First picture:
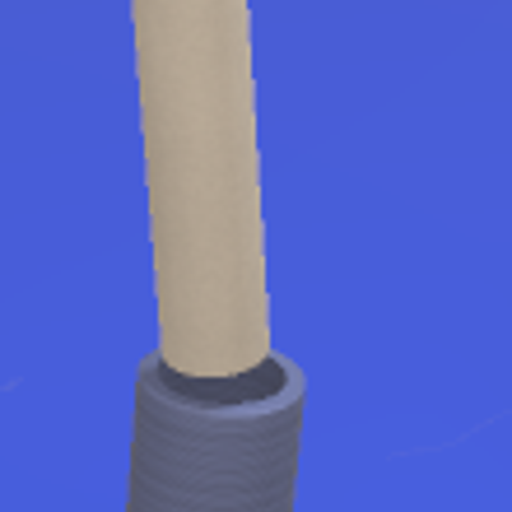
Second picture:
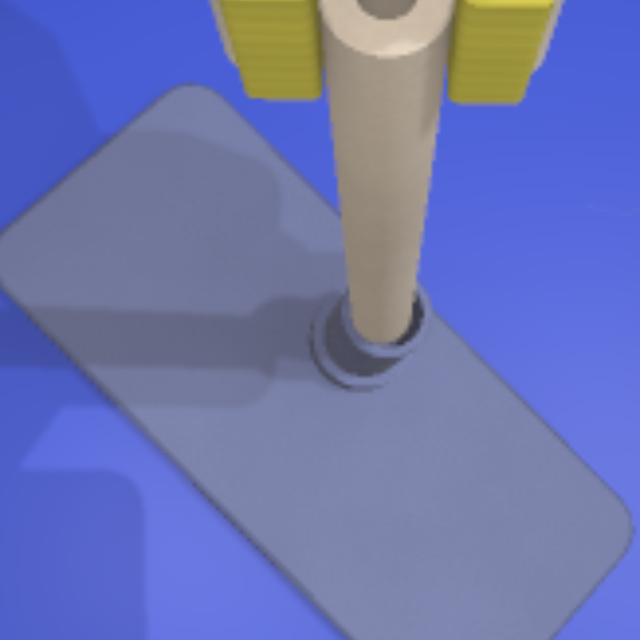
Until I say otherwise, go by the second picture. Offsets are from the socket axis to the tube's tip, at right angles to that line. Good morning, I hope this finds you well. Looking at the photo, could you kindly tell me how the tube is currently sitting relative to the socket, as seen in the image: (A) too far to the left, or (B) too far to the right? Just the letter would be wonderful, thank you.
A
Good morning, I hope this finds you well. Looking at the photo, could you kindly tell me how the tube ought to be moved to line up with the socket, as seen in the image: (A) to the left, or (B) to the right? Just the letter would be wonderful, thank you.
B
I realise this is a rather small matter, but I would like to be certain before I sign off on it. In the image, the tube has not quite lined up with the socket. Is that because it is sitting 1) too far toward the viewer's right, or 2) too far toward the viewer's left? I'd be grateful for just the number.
2
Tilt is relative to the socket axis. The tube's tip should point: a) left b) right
a
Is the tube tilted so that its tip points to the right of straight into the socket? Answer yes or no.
yes
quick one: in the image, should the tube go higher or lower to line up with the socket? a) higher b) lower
a
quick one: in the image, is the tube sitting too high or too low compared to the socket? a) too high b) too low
b
